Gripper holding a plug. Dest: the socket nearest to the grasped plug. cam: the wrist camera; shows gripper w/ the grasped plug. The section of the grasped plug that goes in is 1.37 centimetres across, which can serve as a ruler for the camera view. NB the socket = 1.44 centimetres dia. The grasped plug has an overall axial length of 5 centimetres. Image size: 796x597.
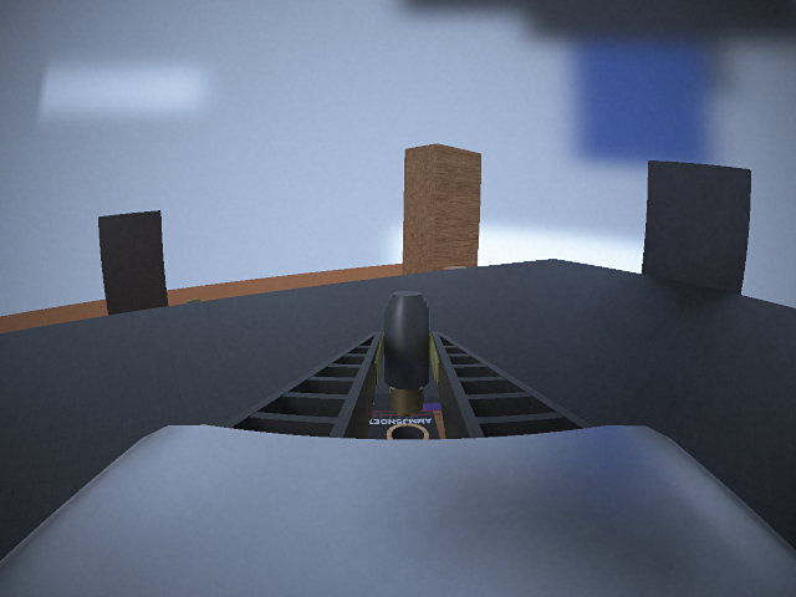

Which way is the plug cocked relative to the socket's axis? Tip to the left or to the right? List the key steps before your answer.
Tip at (406, 411)
30 mm back along its center line: (406, 343)
If it were straight, that would be at (408, 345)
The difference has a component of 2.1 px to the left
At about 2.55 px/mm, that's 2.1 / 2.55 = 0.8 mm
Its upper end leans asin(0.8 / 30) = 2° that way, so its tip points to the right
Final answer: right

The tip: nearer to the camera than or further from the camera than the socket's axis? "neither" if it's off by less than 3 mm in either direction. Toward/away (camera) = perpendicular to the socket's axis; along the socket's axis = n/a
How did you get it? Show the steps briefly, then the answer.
Tip at (406, 411), socket at (407, 434)
Gap along the axis ≈ 11.6 mm
Pushed straight in, it lands at (405, 433)
Its miss has a component of 1.3 px further from the camera
Scale that way ≈ 1.3 px/mm
Offset = 1.3 / 1.3 = 1.0 mm
Final answer: neither

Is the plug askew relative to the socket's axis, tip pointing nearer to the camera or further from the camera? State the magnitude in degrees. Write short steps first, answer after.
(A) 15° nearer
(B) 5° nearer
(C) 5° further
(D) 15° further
If it were straight, the plug would be seen about 58° from end-on
It's seen about 63° from end-on
Its upper end leans 63 - 58 = 5° further from the camera, so its tip points nearer to the camera
Final answer: B
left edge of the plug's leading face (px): (395, 411)
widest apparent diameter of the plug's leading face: 23 px
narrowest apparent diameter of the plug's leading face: 10 px
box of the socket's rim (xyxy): [391, 425, 424, 444]
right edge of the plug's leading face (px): (418, 411)
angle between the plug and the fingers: 90°
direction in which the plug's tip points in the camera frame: [0.01, 0.99, 0.16]
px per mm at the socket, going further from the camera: 1.3
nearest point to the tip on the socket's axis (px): (408, 412)
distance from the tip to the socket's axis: 1.2 mm
